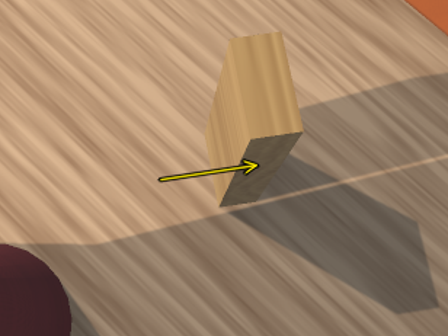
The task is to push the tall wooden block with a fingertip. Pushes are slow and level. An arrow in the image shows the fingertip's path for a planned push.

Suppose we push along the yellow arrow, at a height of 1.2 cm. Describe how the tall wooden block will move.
It slides, and turns counterclockwise by about 65° (seen from above).

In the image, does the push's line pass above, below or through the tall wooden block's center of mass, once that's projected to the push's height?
Below it

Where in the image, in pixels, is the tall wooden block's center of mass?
(245, 132)

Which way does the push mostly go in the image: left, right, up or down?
right

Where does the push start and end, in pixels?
From (160, 179) to (256, 165)
